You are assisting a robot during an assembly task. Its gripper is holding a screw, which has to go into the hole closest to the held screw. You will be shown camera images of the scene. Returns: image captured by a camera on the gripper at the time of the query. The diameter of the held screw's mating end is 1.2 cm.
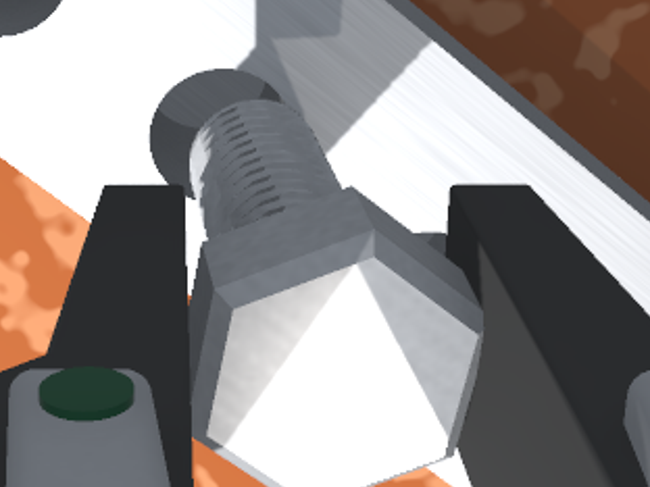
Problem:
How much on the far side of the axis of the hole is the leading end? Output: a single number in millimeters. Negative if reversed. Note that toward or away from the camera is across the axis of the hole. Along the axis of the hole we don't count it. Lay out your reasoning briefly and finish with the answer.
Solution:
Leading end at (252, 157), hole at (221, 137)
Gap along the axis ≈ 2.1 mm
Pushed straight in, it lands at (250, 149)
Its miss has a component of 18.9 px away from the camera
Scale that way ≈ 10.32 px/mm
Offset = 18.9 / 10.32 = 1.8 mm
Final answer: 1.8
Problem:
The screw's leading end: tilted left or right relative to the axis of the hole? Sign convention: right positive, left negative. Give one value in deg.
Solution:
-2
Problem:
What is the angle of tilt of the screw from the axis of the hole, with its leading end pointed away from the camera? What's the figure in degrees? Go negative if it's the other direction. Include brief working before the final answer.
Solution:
If it were straight, the screw would be seen about 21° from end-on
It's seen about 24° from end-on
Its tail end leans 24 - 21 = 3° away from the camera, so its leading end points toward the camera
Final answer: -3
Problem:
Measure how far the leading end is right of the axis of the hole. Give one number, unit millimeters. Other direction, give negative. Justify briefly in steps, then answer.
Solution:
Leading end at (252, 157), hole at (221, 137)
Gap along the axis ≈ 2.1 mm
Pushed straight in, it lands at (250, 149)
Its miss has a component of 25.3 px right
Scale that way ≈ 11.04 px/mm
Offset = 25.3 / 11.04 = 2.3 mm
Final answer: 2.3
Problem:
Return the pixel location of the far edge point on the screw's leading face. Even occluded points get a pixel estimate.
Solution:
(267, 213)
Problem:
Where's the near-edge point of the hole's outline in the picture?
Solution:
(203, 71)
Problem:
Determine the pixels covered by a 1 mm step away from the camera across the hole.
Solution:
10.4
